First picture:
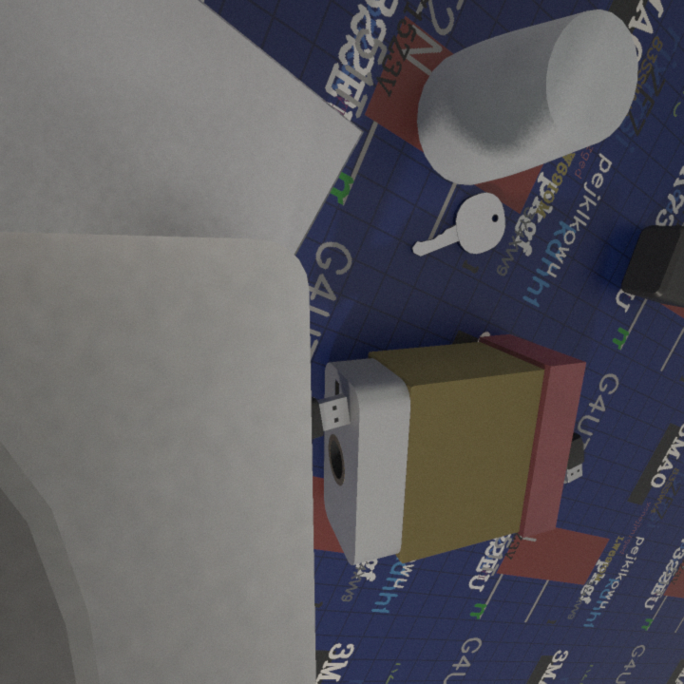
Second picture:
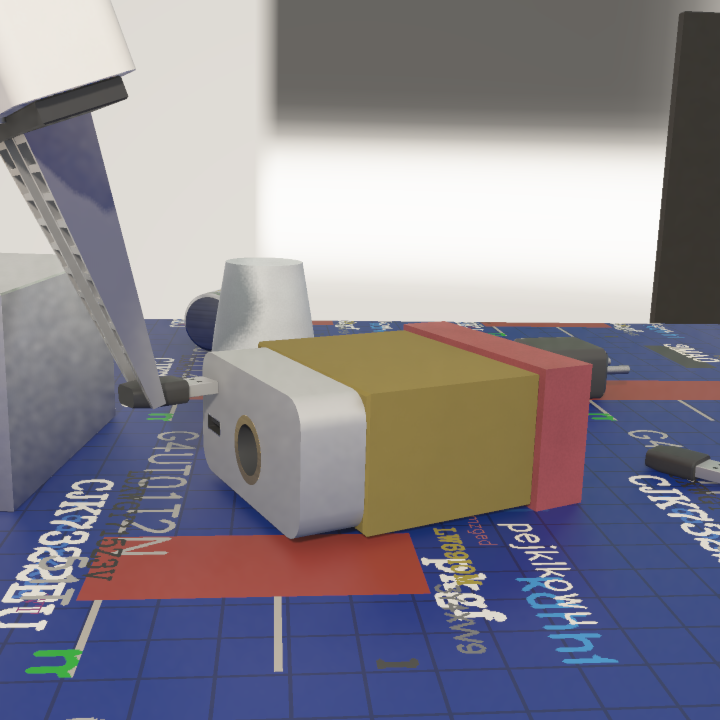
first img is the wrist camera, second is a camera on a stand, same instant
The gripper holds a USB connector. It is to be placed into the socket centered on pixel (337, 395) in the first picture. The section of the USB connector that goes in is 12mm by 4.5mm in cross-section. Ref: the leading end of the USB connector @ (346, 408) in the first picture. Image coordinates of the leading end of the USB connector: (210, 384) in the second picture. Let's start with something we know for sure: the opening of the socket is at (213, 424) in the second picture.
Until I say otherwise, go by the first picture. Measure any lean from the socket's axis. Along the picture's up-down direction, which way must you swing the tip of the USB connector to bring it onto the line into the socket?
Downward

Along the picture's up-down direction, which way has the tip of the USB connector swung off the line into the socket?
Upward

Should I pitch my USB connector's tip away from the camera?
Yes.

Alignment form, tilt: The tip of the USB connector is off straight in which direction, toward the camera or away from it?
The tip is off straight by 3° toward the camera.

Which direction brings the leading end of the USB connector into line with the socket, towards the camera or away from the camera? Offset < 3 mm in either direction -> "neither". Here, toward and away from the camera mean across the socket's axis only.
Away
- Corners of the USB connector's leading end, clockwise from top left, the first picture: (343, 393), (346, 396), (350, 423), (346, 419)
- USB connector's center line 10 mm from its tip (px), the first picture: (323, 414)
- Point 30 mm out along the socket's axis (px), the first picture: (269, 403)
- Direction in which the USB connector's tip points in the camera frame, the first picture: [0.93, -0.21, 0.29]
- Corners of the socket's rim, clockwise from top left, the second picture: (207, 413), (219, 422), (220, 436), (207, 426)
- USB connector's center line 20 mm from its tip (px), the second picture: (158, 391)
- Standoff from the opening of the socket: 1 mm
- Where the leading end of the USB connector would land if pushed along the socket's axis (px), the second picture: (213, 384)
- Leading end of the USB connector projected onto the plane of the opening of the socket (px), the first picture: (349, 408)
